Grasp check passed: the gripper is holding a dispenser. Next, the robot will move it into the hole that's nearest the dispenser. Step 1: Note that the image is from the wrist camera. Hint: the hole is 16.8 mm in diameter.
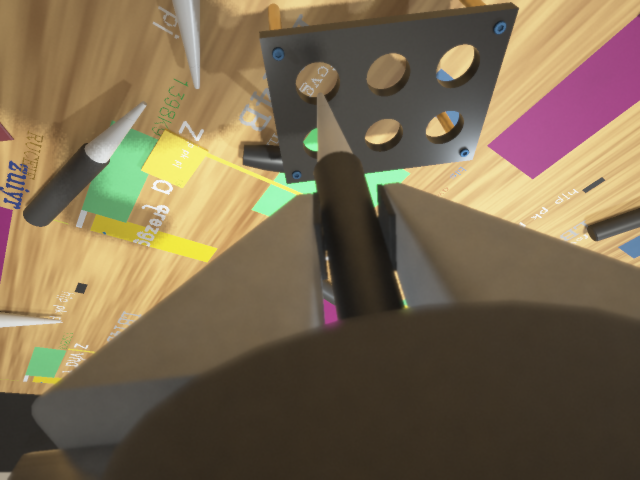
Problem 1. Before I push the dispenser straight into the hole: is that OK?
Yes. It's lined up and straight, so slide it straight in.
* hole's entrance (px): [318, 84]
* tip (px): [320, 95]
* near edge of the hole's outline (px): [312, 63]
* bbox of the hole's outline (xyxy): [295, 62, 339, 104]
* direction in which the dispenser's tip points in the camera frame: [-0.13, -0.75, 0.65]
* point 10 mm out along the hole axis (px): [321, 98]
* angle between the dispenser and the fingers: 19 degrees
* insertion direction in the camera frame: [-0.13, -0.75, 0.65]
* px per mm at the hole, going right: 2.7
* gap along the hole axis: 8.6 mm
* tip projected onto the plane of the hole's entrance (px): [317, 83]
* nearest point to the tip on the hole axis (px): [320, 96]
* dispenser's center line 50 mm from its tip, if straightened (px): [342, 189]
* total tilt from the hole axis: 0 degrees
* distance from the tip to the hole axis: 0.3 mm
